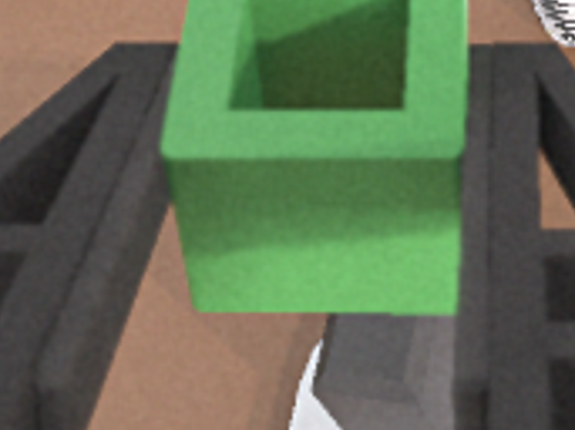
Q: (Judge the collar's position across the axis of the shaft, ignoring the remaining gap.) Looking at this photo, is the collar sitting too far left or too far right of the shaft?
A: It's sitting too far right.
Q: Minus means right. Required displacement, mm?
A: 3.8 mm
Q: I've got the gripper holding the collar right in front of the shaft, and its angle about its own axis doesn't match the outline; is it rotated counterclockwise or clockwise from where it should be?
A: It's rotated 11° counterclockwise from where it should be.
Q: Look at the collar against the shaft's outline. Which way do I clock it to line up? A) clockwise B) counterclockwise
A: A
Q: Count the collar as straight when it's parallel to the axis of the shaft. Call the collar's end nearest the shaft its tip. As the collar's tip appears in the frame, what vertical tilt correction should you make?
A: Tip tilted up
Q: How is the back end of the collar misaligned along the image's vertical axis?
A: Tilted up
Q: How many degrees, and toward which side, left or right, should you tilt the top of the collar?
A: 11 degrees, left
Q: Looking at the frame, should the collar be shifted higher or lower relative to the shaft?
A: Lower
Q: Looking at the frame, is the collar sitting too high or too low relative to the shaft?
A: Too high
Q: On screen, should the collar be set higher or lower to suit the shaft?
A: lower
